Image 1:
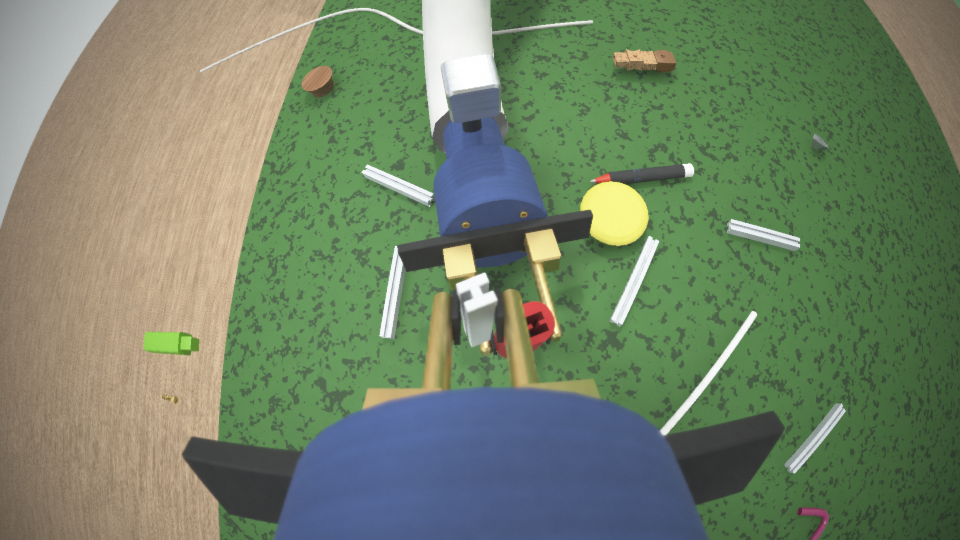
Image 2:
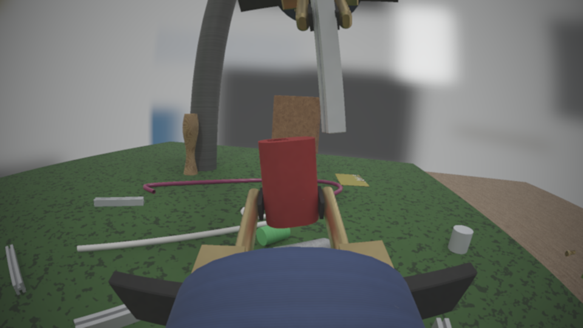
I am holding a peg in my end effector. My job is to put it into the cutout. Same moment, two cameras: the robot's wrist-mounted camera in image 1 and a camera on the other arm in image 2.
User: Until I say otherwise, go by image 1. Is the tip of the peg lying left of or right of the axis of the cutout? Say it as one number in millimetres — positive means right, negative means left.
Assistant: -26.8
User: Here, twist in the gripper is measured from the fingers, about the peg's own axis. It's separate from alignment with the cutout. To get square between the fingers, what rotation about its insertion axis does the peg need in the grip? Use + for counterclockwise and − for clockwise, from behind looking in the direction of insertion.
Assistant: -20°
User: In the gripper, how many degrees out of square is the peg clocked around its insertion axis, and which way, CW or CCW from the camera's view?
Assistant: 20° CCW
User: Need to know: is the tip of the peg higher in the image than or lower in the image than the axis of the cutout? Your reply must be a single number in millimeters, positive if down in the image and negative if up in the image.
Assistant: 5.0
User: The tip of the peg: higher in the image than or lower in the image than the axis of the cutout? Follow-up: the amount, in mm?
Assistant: 5.0 mm lower
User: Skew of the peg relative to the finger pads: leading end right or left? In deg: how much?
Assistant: 1° left
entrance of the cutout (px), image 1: [535, 324]
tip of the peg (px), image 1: [477, 334]
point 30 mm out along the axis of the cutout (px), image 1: [545, 310]
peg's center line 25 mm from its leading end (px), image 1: [476, 324]
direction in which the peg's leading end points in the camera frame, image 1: [0.00, 0.33, 0.94]
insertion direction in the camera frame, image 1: [0.00, 0.32, 0.95]
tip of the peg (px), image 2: [333, 132]
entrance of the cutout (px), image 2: [277, 139]
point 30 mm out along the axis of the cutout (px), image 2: [272, 77]
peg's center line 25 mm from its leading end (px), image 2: [330, 80]
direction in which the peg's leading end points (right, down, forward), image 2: [0.08, 0.98, 0.19]
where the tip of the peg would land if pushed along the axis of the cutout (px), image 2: [333, 136]
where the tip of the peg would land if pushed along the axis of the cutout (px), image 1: [477, 335]
